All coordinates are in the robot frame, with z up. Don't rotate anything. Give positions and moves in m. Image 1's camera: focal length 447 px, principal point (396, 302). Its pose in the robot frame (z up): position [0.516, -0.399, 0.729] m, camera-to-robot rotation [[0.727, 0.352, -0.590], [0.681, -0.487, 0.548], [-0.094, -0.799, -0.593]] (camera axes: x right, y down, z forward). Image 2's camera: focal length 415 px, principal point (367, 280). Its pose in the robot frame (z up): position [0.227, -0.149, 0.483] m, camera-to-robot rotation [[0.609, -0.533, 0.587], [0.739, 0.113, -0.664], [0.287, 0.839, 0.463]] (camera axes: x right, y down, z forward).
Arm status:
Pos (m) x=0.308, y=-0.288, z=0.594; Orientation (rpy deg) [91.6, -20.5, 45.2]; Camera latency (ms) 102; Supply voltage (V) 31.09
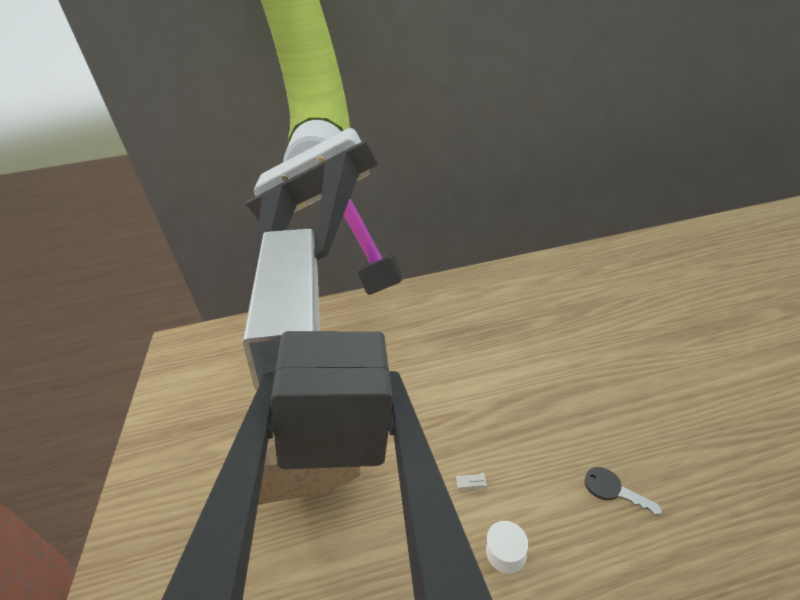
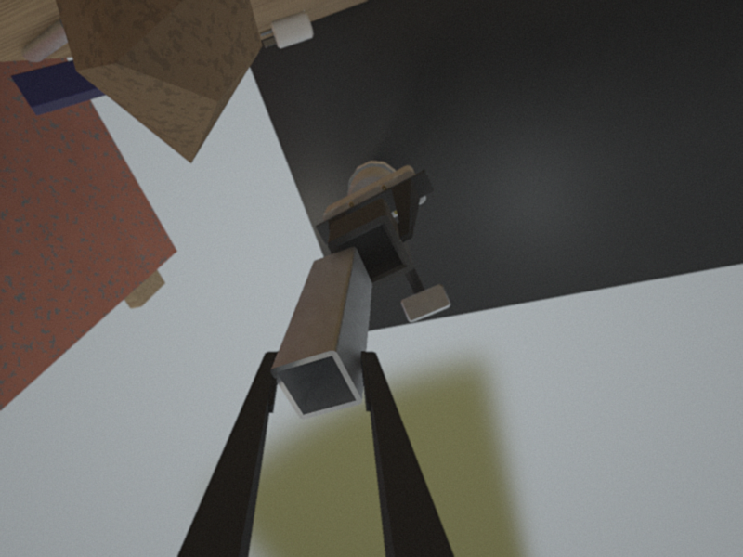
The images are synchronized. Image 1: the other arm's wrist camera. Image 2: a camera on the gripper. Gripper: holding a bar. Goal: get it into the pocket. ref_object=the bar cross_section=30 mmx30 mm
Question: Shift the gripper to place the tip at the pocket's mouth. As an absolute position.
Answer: x=0.324, y=-0.275, z=0.589
